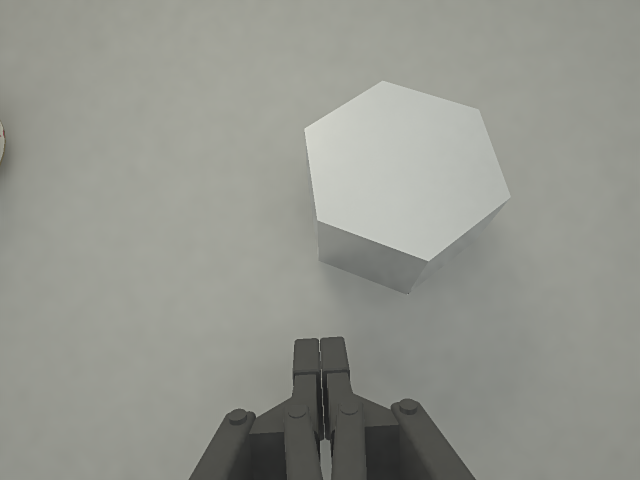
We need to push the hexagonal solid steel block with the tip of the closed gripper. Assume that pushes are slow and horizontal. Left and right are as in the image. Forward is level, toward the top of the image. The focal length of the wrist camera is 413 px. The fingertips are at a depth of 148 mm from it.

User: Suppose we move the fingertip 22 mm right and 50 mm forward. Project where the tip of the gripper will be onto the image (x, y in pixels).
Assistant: (374, 241)

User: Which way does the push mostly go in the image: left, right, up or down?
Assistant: up

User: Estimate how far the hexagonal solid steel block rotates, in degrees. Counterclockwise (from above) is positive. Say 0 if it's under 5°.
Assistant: 0
